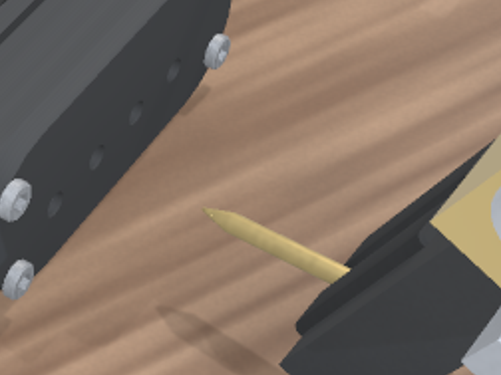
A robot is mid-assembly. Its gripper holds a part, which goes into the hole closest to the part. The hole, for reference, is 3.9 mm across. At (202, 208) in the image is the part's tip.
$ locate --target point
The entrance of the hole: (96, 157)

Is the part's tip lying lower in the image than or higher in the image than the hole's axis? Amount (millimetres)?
0 mm
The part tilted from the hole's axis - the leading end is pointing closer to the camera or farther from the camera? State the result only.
farther
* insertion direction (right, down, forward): [-0.81, -0.40, 0.43]
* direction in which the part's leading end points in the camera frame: [-0.77, -0.40, 0.50]
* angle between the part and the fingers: 61°
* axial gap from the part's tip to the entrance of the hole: 17 mm
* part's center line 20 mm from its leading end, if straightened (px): (335, 271)
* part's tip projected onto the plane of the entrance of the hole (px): (98, 160)
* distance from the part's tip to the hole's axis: 1 mm
